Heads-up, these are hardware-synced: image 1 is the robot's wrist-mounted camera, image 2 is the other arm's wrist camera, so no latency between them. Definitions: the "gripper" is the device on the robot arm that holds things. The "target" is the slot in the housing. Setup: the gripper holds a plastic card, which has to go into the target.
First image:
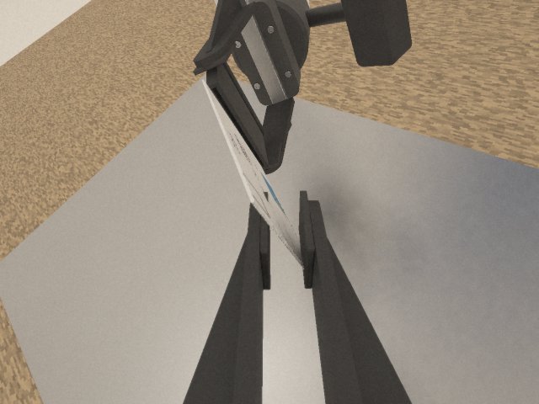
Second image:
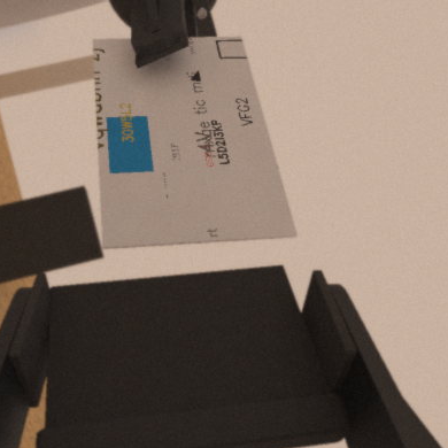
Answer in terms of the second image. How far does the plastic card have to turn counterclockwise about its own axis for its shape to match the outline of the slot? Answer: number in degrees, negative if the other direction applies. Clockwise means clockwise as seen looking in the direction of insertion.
-1
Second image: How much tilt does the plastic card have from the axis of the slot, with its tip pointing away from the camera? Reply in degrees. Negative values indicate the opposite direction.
11
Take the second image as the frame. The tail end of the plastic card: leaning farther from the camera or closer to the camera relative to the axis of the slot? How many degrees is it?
11° closer
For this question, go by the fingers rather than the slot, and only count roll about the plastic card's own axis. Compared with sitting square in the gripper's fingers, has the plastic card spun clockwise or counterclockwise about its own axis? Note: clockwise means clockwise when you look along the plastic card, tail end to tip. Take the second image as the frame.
counterclockwise
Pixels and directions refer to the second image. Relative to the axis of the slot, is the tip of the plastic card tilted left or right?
left
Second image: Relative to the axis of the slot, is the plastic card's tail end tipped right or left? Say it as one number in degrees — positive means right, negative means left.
3
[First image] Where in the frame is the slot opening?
[241, 132]
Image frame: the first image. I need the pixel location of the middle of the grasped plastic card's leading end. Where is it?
[234, 127]
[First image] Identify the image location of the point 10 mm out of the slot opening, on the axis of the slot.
[242, 143]
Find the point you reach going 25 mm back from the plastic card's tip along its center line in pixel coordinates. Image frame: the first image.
[246, 153]
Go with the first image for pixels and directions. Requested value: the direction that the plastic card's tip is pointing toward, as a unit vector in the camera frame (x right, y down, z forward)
[-0.29, -0.62, 0.73]
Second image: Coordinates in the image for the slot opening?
[169, 281]
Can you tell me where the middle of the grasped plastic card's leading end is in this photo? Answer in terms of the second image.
[201, 242]
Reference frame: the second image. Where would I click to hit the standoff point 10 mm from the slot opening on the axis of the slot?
[164, 252]
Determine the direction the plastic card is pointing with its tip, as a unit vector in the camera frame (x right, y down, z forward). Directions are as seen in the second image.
[0.10, 0.89, -0.43]
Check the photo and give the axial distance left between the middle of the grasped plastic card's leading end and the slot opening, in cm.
1.13
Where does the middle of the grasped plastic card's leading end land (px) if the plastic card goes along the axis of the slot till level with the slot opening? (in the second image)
[209, 275]
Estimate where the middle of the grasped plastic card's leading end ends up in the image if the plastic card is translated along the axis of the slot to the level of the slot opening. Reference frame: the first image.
[233, 115]
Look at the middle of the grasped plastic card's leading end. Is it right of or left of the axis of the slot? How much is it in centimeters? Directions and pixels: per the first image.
0.31 cm left
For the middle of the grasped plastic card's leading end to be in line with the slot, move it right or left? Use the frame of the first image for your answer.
right
